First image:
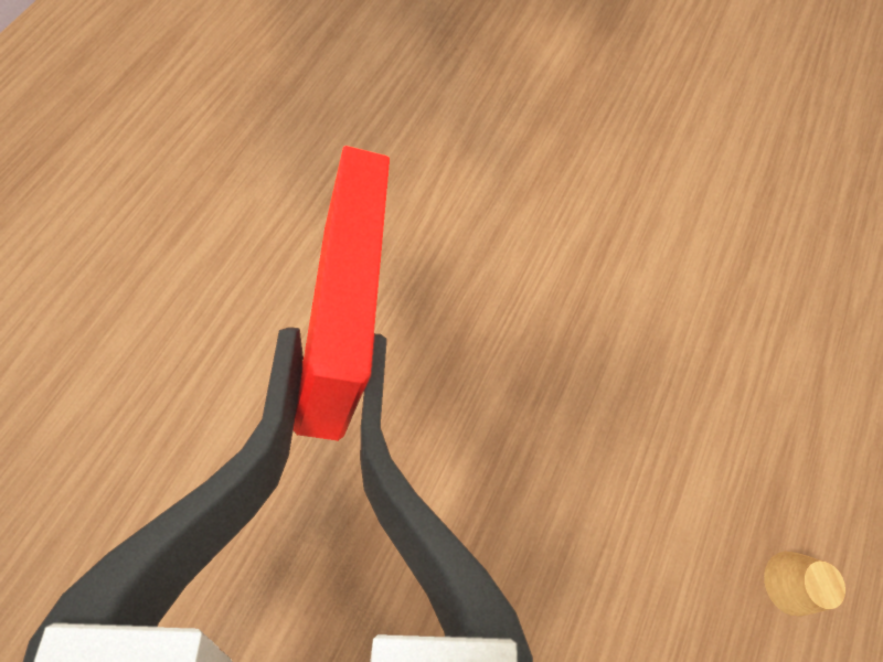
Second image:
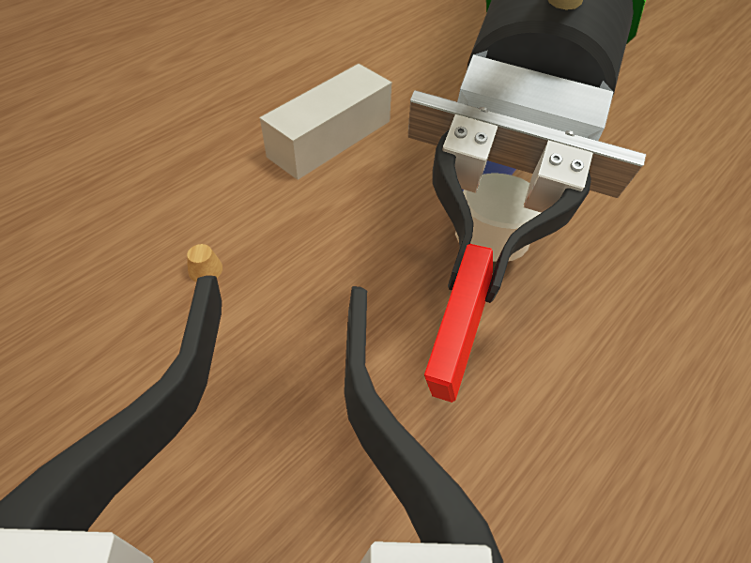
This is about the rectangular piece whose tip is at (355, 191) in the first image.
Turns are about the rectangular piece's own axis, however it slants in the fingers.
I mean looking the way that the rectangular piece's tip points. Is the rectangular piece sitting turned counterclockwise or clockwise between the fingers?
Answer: Clockwise
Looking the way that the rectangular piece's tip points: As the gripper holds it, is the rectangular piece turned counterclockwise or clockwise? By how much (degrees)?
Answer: Clockwise, 11°
